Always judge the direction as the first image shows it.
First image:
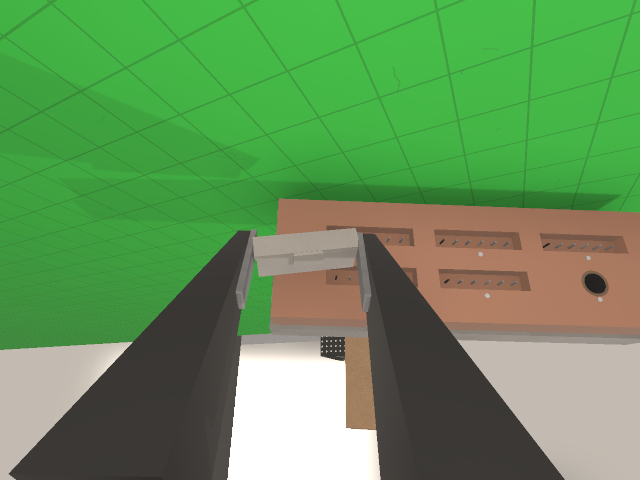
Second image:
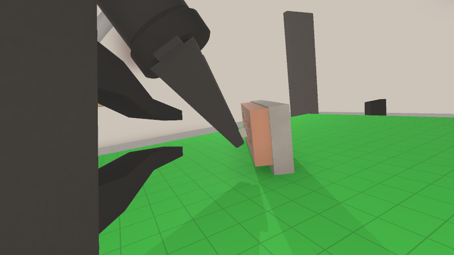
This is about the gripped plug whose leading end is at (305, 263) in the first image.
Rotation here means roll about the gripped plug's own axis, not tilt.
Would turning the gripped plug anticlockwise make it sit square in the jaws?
No

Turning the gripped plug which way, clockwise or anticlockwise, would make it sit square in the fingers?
Clockwise
